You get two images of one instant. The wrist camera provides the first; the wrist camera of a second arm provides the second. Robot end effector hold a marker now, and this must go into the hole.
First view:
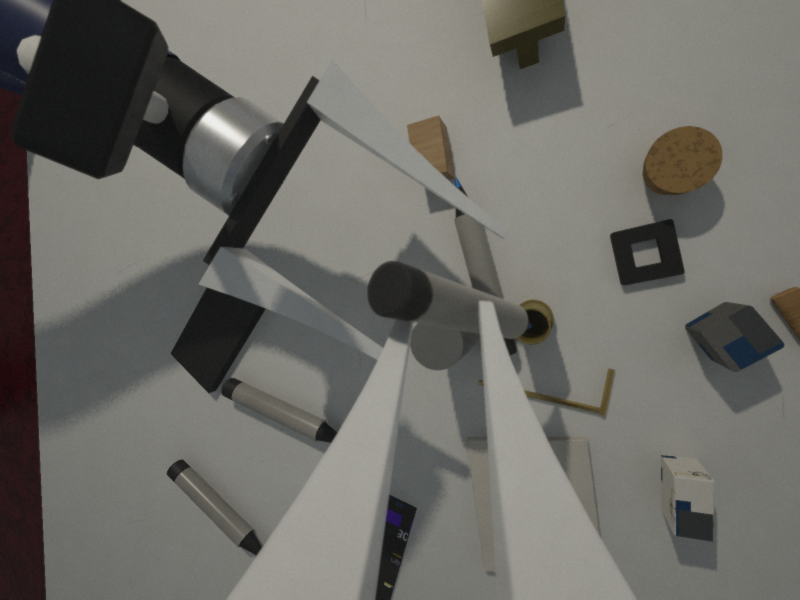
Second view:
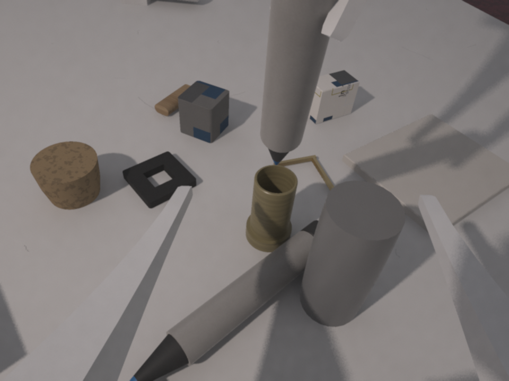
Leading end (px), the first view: (529, 325)
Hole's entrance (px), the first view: (530, 326)
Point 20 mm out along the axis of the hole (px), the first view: (529, 330)
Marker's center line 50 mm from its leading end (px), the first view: (491, 316)
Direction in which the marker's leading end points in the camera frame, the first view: [0.60, 0.14, 0.79]
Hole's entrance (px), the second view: (276, 179)
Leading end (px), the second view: (276, 163)
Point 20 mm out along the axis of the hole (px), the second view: (280, 148)
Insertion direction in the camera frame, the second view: [-0.07, 0.69, 0.72]
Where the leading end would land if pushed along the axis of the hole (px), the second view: (273, 180)
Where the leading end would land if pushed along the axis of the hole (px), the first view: (530, 323)

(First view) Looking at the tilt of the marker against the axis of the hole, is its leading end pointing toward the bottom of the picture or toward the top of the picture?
Down

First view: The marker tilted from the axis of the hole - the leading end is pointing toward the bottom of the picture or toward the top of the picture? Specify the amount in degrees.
Down, 11°

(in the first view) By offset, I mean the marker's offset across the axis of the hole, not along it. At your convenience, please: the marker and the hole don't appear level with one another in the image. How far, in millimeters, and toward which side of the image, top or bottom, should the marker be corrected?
Toward the bottom, 1 mm

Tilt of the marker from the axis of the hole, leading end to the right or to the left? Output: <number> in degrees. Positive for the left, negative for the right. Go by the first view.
-17

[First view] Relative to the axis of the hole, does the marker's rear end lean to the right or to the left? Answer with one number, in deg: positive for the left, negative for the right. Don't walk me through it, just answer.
17

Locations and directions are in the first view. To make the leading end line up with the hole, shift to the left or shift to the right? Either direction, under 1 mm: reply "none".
none

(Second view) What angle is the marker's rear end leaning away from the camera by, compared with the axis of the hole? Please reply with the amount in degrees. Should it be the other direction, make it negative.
-21

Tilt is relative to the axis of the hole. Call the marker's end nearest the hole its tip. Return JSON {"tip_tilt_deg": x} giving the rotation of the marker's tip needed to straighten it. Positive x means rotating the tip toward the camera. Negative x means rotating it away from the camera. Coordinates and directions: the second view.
{"tip_tilt_deg": 21}
